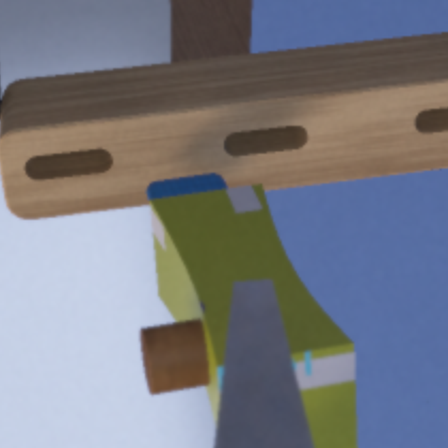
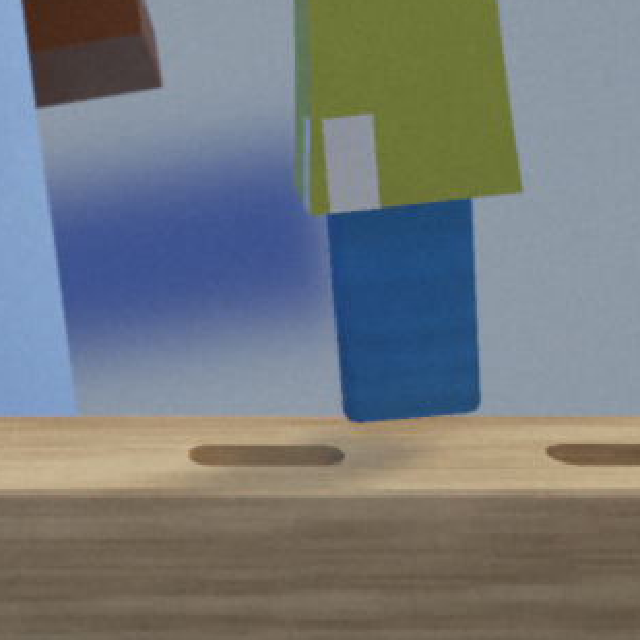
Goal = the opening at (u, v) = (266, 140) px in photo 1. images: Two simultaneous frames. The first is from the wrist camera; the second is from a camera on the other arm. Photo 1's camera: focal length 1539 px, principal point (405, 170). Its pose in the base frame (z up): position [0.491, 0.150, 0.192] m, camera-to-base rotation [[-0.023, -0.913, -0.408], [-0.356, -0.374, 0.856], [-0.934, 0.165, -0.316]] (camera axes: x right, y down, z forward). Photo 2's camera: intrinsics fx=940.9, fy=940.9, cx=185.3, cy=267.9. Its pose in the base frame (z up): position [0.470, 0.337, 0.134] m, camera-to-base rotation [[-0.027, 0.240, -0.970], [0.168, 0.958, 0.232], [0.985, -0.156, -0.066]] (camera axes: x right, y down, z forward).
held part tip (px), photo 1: (184, 185)
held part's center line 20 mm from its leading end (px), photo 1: (208, 237)
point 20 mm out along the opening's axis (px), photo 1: (281, 191)
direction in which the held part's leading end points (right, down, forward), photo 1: [-0.31, -0.38, 0.87]
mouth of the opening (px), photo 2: (265, 454)
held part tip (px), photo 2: (411, 411)
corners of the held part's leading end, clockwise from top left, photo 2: (345, 411), (472, 399), (480, 411), (349, 424)
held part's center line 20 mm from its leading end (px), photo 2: (398, 198)
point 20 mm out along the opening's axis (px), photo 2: (270, 229)
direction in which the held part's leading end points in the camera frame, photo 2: [0.11, 0.96, 0.24]
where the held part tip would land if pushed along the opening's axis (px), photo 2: (410, 430)
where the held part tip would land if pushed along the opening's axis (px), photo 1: (183, 180)

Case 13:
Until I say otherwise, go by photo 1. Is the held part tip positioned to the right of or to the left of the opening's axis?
left

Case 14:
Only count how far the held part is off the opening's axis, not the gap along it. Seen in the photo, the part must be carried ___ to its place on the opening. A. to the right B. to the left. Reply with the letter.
A

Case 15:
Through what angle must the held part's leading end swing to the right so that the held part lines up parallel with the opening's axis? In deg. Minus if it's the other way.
+6

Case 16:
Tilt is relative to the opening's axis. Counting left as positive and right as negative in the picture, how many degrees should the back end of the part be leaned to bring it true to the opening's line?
6°

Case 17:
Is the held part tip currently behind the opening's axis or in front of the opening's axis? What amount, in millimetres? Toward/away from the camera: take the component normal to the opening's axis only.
4 mm behind

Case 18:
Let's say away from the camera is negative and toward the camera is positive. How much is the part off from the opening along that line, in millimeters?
-4 mm

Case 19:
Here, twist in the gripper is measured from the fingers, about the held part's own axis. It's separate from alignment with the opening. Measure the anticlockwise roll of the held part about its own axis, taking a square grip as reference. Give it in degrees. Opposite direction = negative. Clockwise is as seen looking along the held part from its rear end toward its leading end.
0
